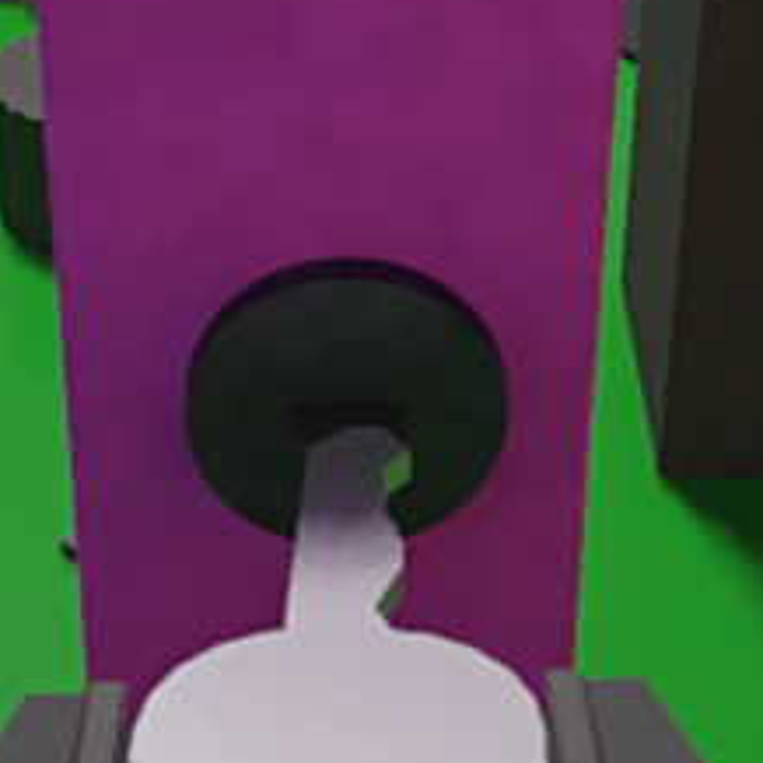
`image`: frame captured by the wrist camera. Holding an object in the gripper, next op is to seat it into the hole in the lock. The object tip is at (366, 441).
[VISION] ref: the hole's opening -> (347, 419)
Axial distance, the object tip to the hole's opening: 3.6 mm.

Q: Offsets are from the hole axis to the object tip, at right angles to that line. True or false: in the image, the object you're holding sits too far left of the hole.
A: False
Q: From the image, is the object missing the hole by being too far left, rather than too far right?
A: No
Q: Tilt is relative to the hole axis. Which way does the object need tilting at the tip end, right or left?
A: Left
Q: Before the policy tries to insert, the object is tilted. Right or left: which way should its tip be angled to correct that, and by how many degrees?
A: Left, 4 degrees
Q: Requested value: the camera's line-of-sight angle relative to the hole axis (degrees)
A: 34
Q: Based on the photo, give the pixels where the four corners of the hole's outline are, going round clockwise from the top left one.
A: (288, 402), (406, 401), (405, 436), (288, 437)
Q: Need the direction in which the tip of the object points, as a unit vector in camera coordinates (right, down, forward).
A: [0.03, -0.46, 0.89]
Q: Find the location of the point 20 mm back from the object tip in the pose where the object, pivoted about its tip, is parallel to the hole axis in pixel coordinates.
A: (373, 626)
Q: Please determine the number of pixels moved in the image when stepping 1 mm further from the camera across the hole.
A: 11.6
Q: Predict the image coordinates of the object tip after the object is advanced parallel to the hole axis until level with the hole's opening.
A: (365, 411)
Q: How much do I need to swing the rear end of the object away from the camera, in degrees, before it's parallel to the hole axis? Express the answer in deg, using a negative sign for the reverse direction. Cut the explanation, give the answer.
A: 4
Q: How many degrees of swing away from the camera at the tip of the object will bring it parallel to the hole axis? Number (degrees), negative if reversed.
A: -4
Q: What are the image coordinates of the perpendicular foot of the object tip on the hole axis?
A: (347, 449)
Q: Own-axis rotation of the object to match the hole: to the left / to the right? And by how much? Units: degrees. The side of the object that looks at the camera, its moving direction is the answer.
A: 1 deg right
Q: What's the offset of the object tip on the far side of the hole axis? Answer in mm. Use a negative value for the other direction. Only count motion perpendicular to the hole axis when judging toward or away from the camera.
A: -0.6
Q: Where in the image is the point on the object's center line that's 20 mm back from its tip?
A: (352, 607)
